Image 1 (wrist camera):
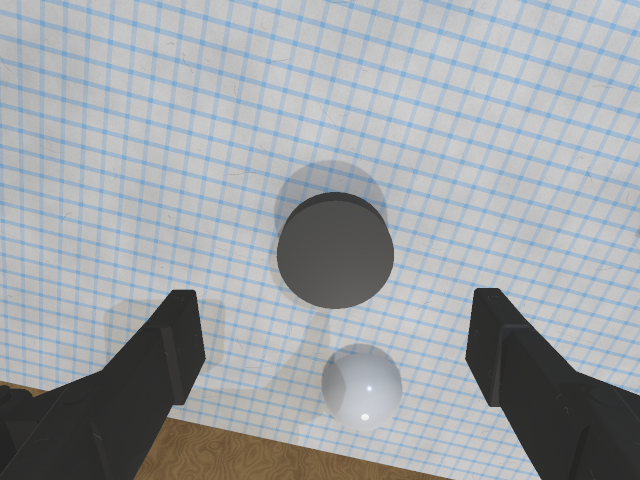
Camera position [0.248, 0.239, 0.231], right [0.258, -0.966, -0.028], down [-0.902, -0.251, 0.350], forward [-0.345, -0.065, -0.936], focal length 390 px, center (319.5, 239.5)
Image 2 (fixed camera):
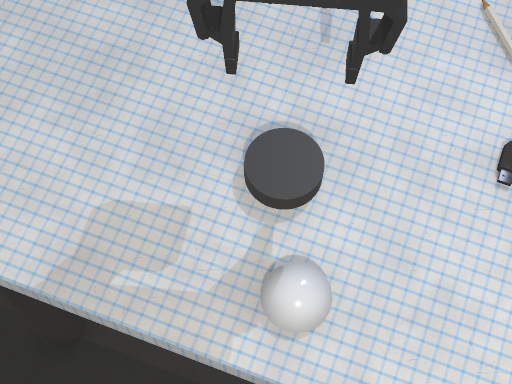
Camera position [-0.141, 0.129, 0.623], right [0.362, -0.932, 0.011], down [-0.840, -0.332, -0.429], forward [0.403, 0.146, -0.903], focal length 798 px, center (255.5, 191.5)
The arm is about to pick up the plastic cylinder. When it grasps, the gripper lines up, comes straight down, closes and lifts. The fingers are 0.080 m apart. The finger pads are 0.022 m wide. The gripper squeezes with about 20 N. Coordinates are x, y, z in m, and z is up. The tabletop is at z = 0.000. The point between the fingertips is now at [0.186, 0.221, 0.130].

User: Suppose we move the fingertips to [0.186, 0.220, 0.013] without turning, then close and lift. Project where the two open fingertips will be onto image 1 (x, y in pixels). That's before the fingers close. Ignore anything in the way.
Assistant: [266, 214] and [404, 212]

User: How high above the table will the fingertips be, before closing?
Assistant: 0.013 m

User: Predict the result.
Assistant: It's held firmly, and lifts cleanly.
